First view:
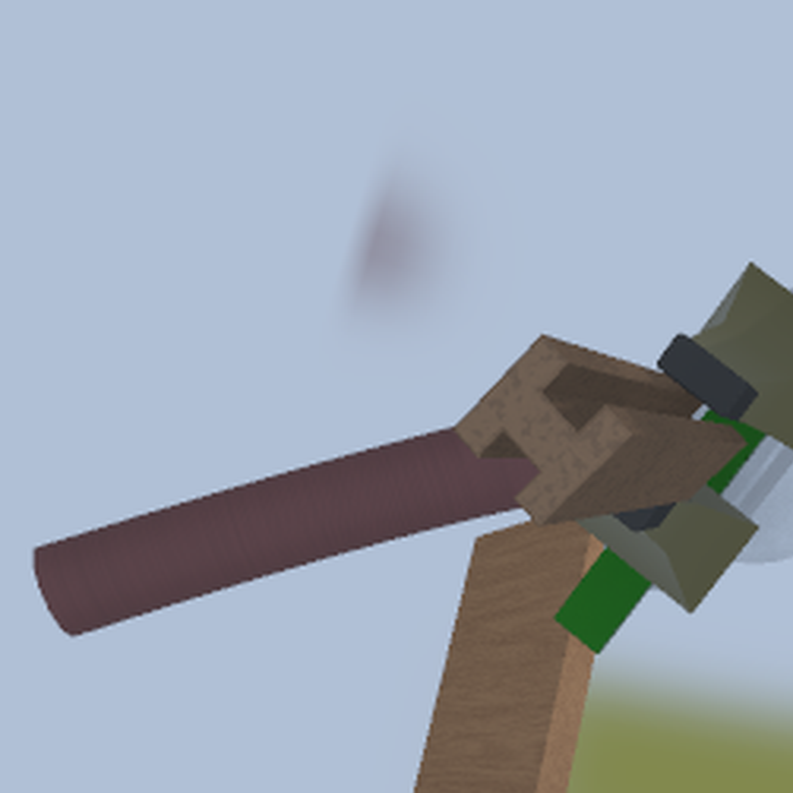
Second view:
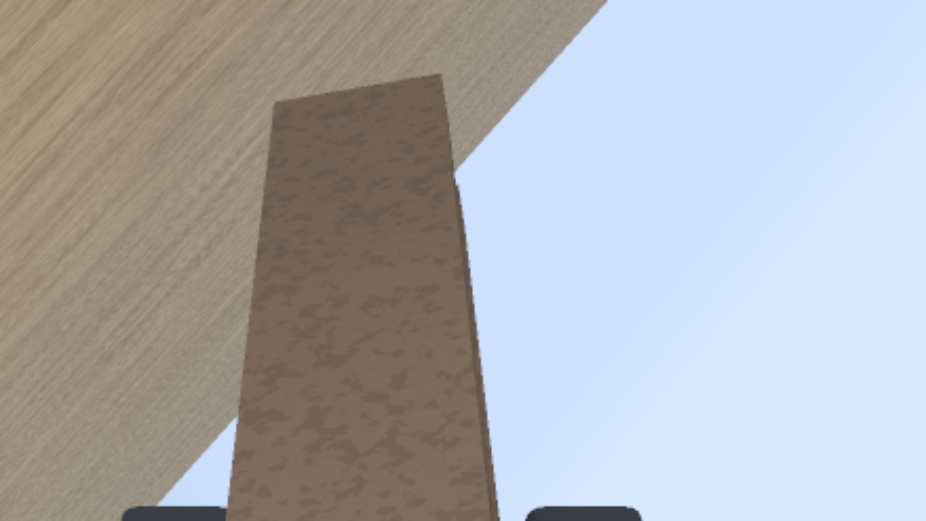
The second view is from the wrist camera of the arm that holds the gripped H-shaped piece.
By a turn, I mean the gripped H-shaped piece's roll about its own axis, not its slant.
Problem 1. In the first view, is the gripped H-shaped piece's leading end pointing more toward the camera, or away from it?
Toward
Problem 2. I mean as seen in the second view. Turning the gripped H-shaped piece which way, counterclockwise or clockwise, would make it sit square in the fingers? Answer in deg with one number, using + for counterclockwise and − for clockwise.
-10
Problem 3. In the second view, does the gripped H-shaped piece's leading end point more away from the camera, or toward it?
Away
